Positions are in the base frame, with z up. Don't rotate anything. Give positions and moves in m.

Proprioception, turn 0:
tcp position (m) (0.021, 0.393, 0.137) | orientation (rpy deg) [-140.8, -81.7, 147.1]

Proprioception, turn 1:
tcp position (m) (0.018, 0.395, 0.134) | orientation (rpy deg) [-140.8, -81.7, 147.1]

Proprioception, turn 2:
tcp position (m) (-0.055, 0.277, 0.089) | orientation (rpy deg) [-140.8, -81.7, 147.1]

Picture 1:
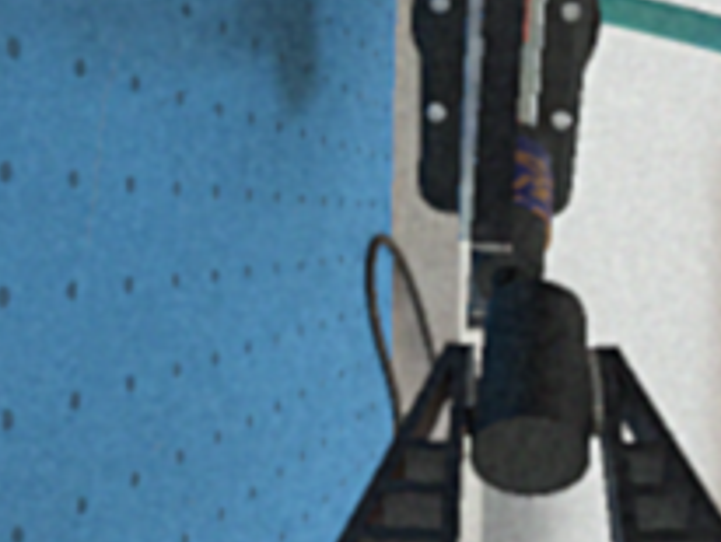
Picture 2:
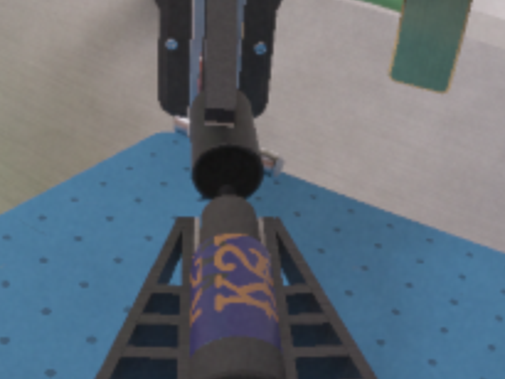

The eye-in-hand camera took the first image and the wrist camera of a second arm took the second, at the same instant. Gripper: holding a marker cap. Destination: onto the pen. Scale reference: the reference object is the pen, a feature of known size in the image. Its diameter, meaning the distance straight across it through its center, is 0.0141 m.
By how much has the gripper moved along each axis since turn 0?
(-0.076, -0.116, -0.048)
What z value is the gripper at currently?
0.089
